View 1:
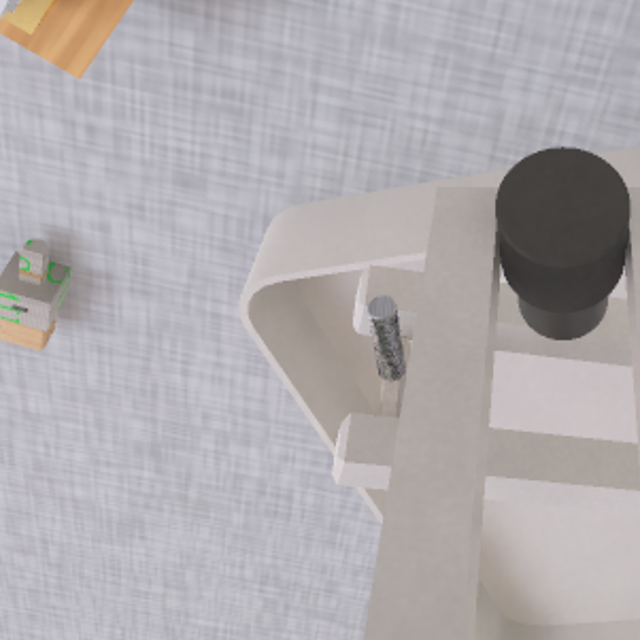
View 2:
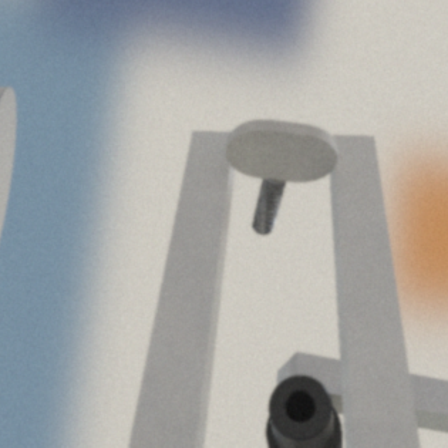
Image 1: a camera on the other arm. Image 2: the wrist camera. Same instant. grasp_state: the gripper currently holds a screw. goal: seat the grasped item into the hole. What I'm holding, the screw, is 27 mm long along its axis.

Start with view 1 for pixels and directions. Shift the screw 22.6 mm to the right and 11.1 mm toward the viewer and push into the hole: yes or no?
No. Swing the screw's back end 3.7° to the right and 12.7° away from the viewer, pivoting on its leading end. Then make that move, and slide it straight in.
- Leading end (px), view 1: (381, 306)
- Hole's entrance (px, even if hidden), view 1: (563, 298)
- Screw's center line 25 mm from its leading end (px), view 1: (398, 406)
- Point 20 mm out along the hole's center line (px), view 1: (563, 358)
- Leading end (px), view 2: (262, 226)
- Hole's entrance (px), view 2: (300, 405)
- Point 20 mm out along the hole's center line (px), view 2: (293, 356)
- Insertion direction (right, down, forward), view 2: [0.08, 0.68, 0.73]
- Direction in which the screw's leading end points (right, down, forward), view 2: [-0.15, 0.68, 0.72]
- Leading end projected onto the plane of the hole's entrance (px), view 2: (270, 273)
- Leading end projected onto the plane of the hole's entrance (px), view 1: (363, 253)
